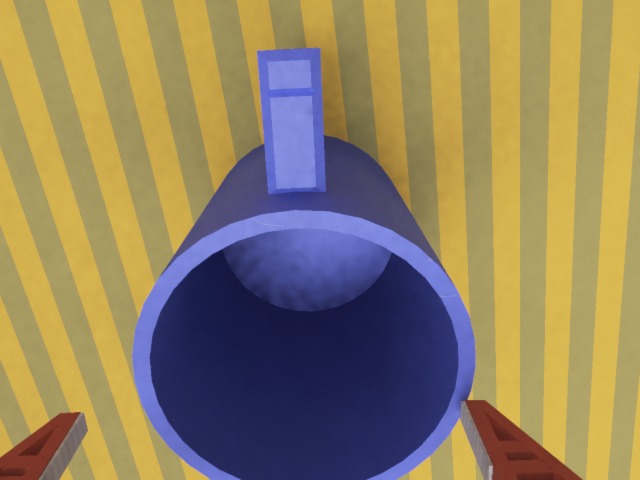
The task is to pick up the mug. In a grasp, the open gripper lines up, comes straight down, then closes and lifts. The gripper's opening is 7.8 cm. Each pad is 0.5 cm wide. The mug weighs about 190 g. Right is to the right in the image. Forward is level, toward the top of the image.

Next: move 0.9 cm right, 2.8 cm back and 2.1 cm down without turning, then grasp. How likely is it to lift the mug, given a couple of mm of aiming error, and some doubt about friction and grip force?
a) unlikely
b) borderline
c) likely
a

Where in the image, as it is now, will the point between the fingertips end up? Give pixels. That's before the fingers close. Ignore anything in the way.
(316, 447)

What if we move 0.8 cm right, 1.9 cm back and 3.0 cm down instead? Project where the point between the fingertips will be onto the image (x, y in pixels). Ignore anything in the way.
(311, 399)

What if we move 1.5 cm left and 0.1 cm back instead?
(200, 419)

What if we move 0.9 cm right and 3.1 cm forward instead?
(314, 282)

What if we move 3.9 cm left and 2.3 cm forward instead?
(66, 320)
